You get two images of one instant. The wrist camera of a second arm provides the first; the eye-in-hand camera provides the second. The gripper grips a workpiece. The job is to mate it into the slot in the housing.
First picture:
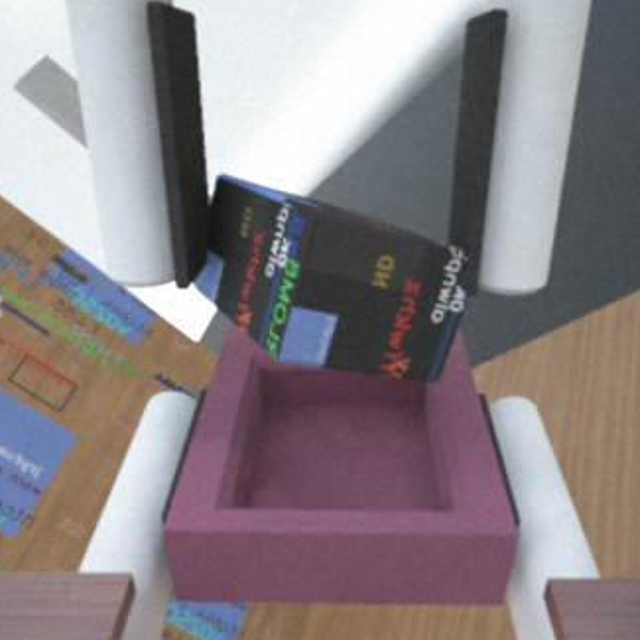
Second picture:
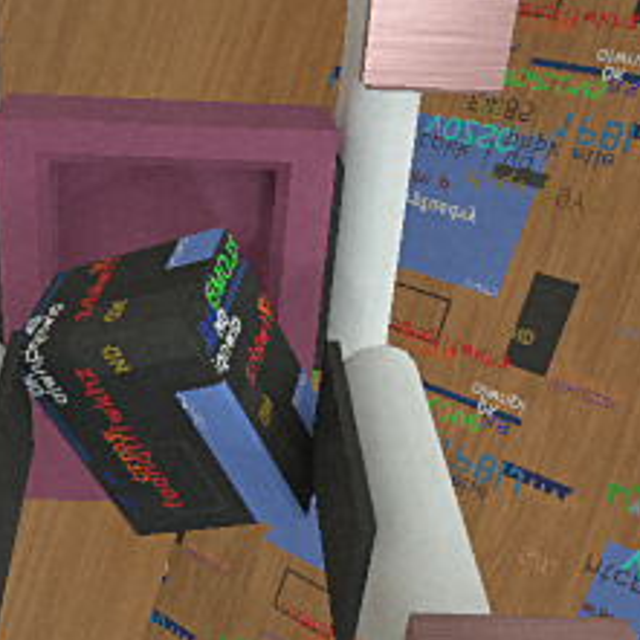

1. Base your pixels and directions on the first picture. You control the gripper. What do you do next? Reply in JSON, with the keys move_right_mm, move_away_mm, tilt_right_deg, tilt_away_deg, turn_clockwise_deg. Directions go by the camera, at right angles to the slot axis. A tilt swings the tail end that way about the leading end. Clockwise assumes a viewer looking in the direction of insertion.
{"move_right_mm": 6.3, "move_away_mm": 0.8, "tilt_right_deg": -16, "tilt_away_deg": -15, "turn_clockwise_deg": 28}
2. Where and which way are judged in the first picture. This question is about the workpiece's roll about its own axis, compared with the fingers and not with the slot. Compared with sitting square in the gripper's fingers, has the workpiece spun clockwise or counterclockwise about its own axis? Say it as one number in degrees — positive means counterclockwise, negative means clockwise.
+30
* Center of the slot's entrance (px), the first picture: (343, 421)
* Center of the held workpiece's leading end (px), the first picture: (308, 334)
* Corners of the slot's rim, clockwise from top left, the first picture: (259, 360), (429, 363), (456, 503), (228, 500)
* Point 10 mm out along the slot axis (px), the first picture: (344, 375)
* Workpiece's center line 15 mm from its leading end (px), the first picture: (332, 247)
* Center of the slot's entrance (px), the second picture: (160, 299)
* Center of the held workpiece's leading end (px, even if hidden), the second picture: (198, 345)
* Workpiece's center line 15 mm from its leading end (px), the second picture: (169, 414)
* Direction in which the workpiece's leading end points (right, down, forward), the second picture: [0.27, -0.67, 0.69]
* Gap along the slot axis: 18.4 mm
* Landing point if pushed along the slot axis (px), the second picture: (197, 295)
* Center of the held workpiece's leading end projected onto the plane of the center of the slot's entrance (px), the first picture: (309, 424)
